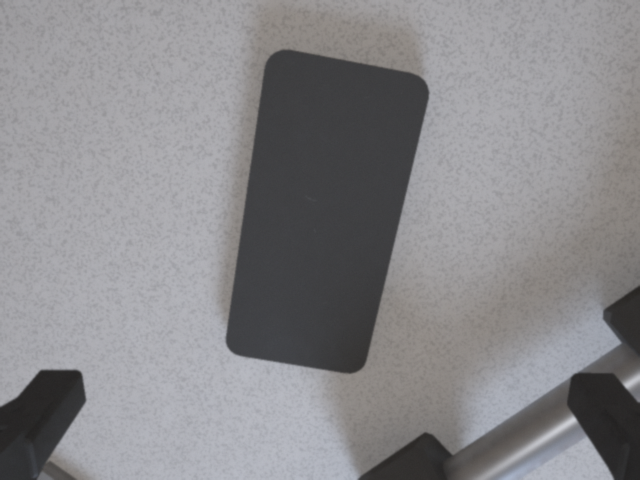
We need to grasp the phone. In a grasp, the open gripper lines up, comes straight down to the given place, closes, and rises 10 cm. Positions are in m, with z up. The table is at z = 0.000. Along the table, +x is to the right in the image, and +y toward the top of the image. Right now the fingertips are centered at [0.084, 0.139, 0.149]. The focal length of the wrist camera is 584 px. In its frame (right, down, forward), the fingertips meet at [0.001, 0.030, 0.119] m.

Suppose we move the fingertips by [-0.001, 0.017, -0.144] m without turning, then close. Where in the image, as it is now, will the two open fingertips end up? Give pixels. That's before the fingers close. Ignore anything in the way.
[209, 161] and [439, 161]

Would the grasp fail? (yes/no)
no

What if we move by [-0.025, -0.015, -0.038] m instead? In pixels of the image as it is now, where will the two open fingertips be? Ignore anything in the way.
[54, 356] and [412, 358]

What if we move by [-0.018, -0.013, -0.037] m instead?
[80, 350] and [442, 352]
